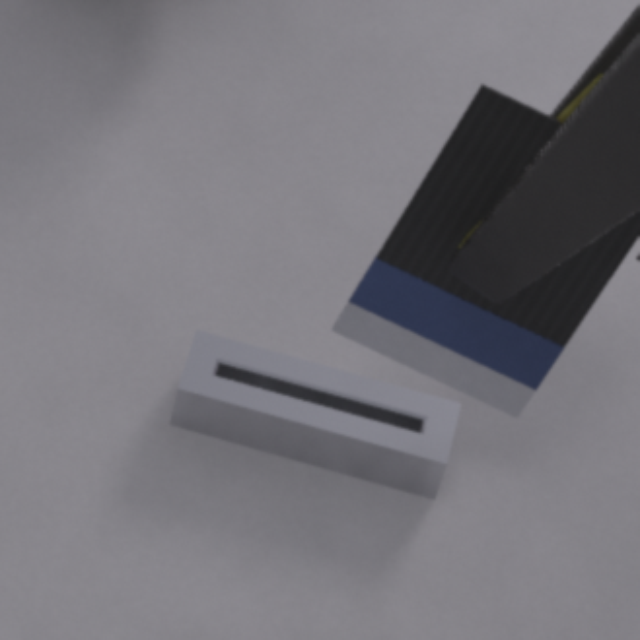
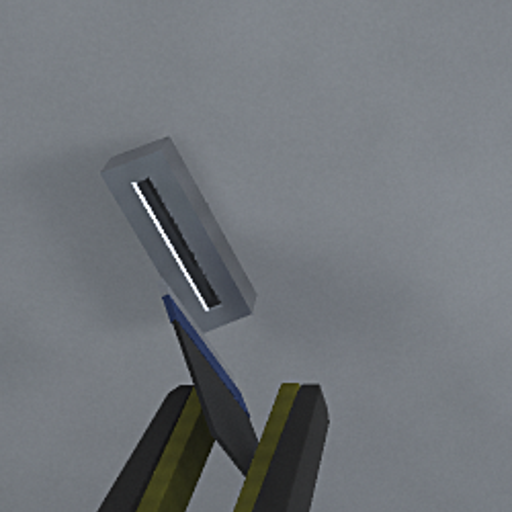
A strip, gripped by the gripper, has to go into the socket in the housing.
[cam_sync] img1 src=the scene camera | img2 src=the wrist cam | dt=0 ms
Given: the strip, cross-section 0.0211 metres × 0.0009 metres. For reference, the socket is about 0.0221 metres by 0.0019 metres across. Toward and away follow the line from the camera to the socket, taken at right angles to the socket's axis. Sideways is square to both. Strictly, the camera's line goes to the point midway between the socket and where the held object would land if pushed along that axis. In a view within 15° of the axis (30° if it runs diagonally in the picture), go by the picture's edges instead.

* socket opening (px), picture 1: (319, 395)
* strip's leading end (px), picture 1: (424, 372)
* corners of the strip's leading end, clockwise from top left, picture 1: (332, 326), (517, 413), (517, 418), (331, 330)
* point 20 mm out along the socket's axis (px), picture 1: (353, 271)
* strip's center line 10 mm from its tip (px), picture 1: (470, 301)
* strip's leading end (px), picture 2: (196, 330)
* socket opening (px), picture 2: (179, 246)
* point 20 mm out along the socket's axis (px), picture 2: (149, 314)
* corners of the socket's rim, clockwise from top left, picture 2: (135, 184), (148, 179), (220, 304), (207, 309)
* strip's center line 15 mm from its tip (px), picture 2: (221, 394)
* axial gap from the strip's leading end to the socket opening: 0.009 m
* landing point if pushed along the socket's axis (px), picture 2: (206, 301)
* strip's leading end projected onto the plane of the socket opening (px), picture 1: (408, 424)
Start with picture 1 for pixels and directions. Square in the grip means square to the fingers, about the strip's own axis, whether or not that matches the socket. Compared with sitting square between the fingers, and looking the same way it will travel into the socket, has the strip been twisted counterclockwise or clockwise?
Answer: counterclockwise
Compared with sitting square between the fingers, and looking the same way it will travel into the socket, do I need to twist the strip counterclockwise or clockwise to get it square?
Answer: clockwise
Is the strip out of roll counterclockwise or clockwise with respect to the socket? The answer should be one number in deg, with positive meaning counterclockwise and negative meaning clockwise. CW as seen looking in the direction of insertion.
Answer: 1
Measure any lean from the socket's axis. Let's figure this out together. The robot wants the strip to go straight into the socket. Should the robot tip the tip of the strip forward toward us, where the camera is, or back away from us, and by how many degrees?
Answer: Back away from us, 16 degrees.
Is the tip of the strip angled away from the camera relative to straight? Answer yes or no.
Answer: no
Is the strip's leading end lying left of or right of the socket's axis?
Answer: right
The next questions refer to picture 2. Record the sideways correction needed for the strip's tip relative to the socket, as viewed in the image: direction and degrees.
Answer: Right, 21°
